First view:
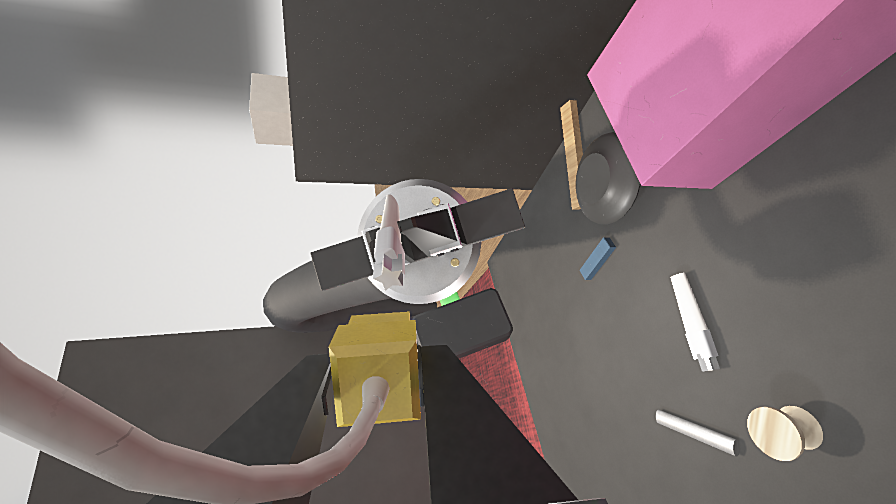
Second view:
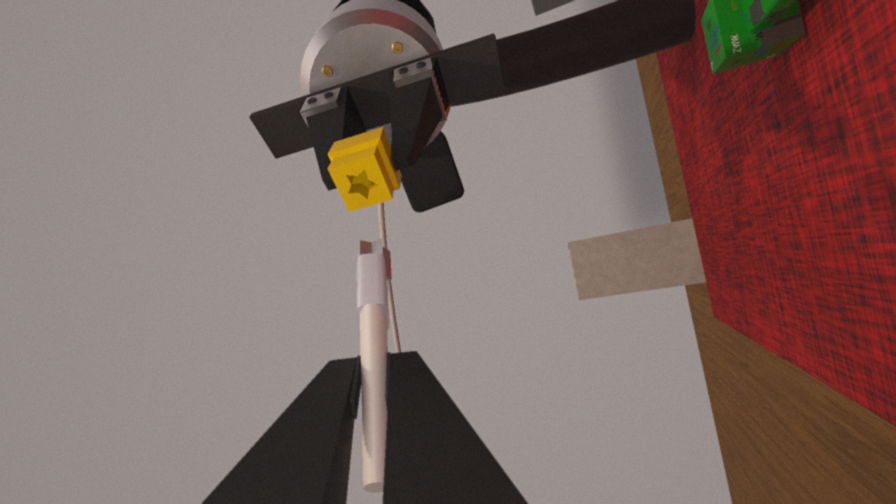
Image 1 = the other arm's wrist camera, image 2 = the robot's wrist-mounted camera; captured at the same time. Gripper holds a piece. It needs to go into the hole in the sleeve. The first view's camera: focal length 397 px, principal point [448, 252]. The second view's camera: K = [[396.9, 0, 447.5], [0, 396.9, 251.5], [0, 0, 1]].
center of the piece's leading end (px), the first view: [389, 278]
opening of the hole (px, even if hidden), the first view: [382, 341]
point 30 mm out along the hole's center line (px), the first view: [388, 305]
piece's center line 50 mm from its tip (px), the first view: [392, 215]
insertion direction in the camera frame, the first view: [0.10, 0.20, -0.98]
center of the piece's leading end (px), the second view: [372, 248]
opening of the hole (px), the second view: [360, 184]
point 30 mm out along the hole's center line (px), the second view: [345, 233]
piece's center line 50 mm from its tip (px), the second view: [375, 428]
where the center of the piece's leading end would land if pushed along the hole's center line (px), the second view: [379, 214]
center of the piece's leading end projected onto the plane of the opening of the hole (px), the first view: [385, 298]
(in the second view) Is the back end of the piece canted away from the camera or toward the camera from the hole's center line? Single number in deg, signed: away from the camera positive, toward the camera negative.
15
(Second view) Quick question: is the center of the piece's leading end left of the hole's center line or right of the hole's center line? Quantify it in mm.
right, 8.0 mm
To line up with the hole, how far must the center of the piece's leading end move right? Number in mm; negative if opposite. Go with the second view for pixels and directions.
-8.0
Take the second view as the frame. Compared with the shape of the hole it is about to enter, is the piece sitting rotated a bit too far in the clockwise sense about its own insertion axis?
Yes
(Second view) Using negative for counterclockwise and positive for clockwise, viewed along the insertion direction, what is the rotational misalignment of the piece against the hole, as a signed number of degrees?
+16°
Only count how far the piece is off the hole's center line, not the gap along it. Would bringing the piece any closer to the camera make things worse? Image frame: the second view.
No
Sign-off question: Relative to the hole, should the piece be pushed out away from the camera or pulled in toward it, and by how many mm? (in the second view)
In toward the camera, 8.9 mm
